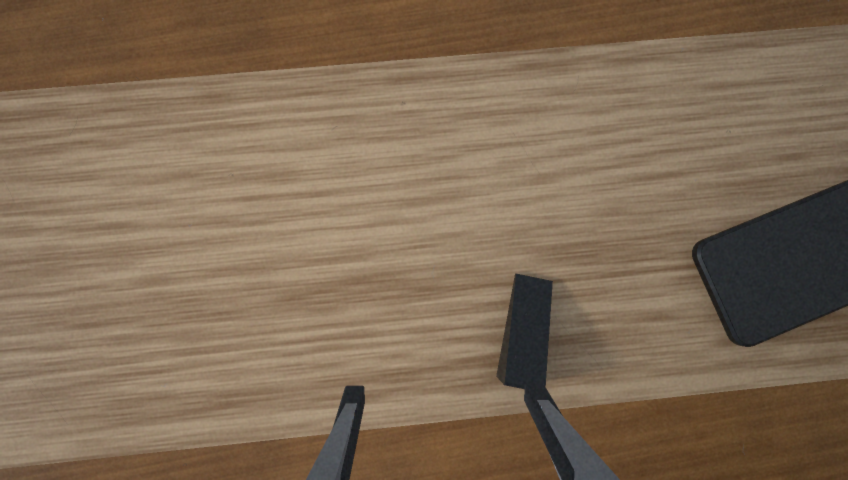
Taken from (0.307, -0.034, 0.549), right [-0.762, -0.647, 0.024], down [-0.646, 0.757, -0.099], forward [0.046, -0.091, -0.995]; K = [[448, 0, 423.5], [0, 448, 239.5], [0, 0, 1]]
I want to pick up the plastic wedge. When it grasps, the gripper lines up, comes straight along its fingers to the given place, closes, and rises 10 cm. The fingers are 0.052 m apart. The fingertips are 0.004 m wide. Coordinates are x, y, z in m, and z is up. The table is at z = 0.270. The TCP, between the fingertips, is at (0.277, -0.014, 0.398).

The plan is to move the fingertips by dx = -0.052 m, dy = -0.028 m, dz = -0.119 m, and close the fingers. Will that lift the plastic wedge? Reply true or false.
true

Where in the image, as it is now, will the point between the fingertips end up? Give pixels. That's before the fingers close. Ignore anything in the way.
(529, 365)

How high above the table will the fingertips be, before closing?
0.010 m

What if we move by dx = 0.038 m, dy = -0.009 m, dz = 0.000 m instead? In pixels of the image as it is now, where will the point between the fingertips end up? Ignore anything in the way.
(374, 297)

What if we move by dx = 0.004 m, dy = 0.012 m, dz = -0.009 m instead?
(412, 406)

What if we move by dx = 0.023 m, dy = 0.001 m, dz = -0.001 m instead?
(389, 348)

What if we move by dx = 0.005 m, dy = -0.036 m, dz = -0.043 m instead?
(483, 294)

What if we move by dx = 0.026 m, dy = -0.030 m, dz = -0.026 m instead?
(438, 273)

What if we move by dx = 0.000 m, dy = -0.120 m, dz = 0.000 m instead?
(663, 124)
